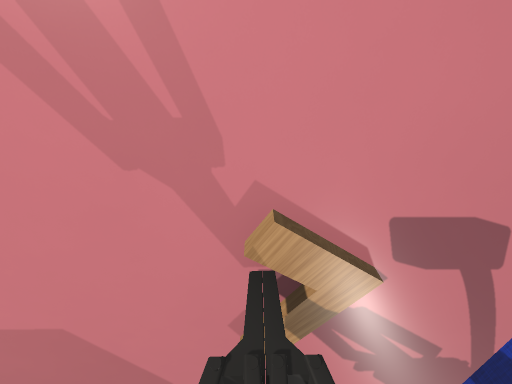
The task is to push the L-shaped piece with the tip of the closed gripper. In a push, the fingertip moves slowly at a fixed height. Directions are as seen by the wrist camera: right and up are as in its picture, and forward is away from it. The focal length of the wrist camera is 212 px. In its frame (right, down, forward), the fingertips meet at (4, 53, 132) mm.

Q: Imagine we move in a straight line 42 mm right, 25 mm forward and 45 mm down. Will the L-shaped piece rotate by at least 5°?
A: Yes.

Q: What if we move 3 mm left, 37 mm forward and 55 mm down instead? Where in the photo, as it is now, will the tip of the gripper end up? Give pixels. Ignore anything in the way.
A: (257, 327)

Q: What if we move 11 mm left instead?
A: (244, 276)
